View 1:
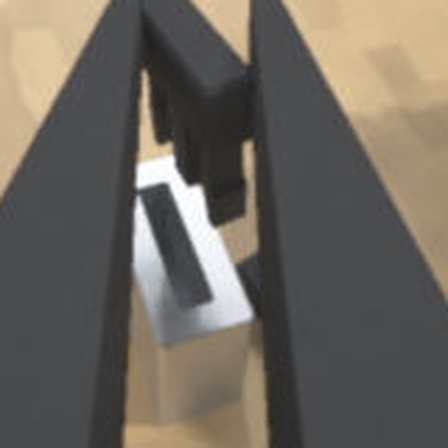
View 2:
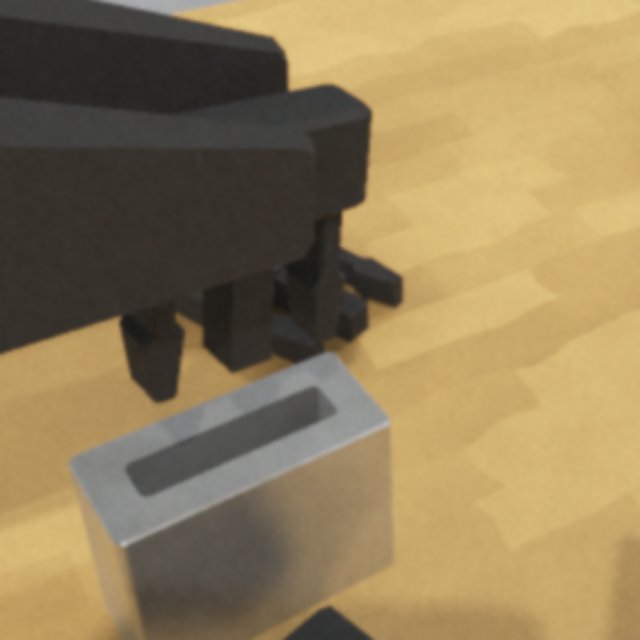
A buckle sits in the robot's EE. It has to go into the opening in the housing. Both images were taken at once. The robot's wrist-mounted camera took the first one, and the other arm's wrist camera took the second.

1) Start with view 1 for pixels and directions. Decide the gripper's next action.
Tilt the buckle's rear end 5° right and 7° toward the camera, pivoting on its bottom. Turn it 7° clockwise, as seen from its rear end. Move the buckle 4.5 mm left and 1.9 mm toward the camera. Then guide it straight in.
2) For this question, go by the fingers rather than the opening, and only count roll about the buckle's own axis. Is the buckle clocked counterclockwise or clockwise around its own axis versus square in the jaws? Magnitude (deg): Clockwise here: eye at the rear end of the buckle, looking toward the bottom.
counterclockwise, 26°
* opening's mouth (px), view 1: (173, 241)
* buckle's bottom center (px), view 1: (197, 174)
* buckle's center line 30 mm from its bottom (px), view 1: (187, 55)
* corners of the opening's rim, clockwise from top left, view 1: (135, 188), (168, 179), (216, 300), (179, 312)
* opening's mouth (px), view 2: (234, 438)
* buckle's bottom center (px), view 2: (237, 355)
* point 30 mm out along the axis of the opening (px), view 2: (212, 283)
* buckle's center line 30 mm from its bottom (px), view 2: (240, 162)
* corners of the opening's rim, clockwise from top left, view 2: (121, 465), (316, 383), (340, 412), (142, 499)
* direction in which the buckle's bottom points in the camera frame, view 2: [-0.16, 0.85, 0.50]
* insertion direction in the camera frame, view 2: [-0.08, 0.79, 0.61]
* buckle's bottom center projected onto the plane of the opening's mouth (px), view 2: (250, 458)
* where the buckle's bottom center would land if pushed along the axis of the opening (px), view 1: (195, 234)
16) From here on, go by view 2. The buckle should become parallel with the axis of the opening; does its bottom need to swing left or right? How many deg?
right, 7°
